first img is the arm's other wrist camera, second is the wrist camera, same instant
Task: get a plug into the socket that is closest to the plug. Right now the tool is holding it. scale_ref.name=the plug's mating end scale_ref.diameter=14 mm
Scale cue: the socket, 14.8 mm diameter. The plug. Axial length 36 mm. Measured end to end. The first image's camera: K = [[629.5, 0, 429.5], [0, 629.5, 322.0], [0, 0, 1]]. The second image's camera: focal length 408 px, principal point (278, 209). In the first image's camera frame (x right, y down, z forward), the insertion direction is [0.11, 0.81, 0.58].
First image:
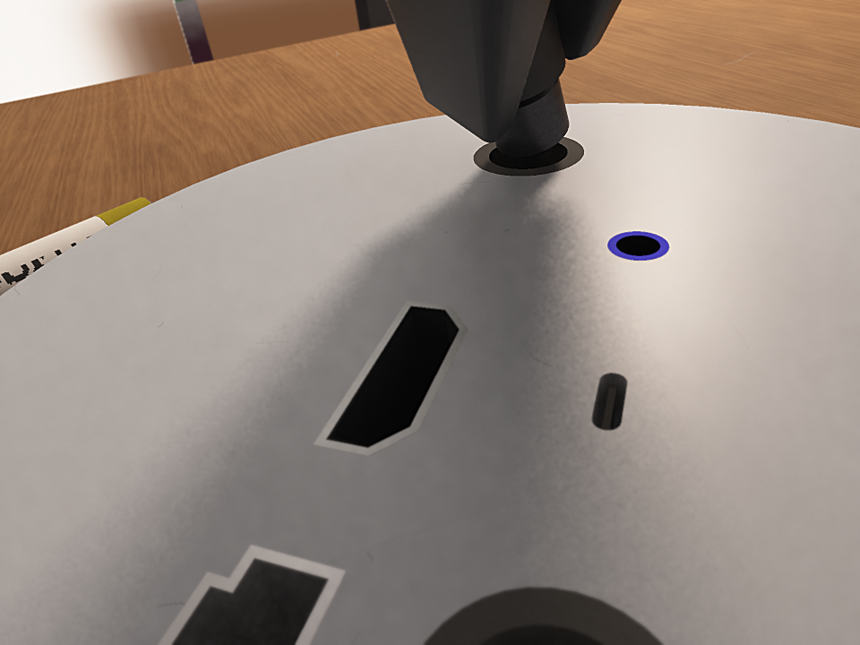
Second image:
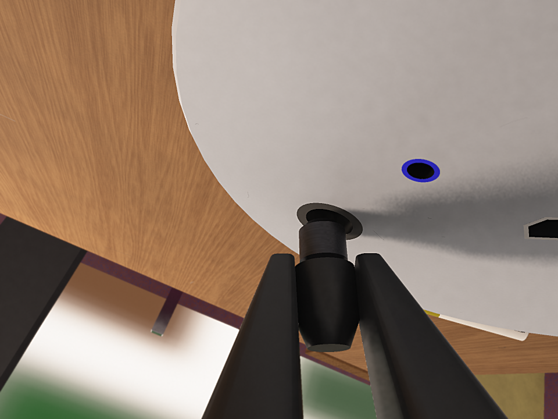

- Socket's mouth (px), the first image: (527, 153)
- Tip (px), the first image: (534, 141)
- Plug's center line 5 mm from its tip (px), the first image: (528, 119)
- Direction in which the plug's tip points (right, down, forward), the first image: [0.35, 0.62, 0.70]
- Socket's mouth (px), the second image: (329, 222)
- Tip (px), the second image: (321, 225)
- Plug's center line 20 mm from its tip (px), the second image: (325, 289)
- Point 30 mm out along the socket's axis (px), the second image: (299, 315)
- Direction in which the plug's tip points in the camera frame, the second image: [0.00, -0.87, 0.49]
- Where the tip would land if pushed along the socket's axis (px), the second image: (323, 220)
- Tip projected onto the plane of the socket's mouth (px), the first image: (534, 150)
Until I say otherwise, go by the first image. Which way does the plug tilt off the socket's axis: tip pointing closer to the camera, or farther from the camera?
Farther
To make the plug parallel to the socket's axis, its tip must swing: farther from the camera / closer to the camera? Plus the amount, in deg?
14 degrees closer
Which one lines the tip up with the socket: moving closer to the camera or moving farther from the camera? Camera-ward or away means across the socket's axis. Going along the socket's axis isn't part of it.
Closer
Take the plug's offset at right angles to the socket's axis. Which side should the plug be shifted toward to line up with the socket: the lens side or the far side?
the lens side
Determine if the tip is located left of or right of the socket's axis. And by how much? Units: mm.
1 mm right
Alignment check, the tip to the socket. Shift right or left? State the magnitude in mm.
1 mm left
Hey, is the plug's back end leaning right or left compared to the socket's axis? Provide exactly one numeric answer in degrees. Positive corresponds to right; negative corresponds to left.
-13
